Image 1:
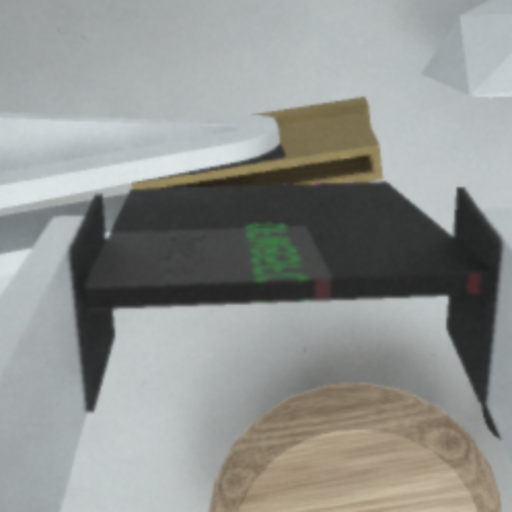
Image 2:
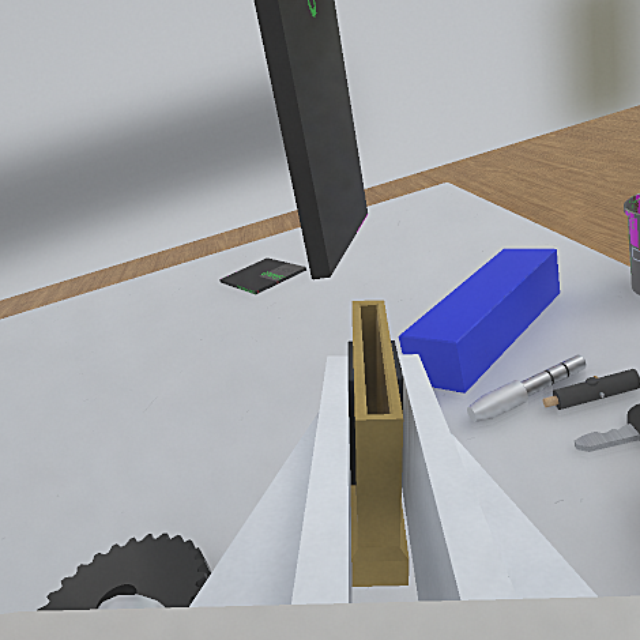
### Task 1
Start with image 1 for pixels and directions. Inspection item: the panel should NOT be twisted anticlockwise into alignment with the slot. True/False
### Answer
False
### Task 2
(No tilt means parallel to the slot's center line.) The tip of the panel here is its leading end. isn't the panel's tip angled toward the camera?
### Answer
no
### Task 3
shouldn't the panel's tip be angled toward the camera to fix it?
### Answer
yes
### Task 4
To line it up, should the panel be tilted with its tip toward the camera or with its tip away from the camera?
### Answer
Tilt it 9° with its tip toward the camera.
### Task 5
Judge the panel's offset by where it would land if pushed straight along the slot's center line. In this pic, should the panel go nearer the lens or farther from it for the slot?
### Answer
Farther
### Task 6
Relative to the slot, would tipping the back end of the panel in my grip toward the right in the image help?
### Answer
No
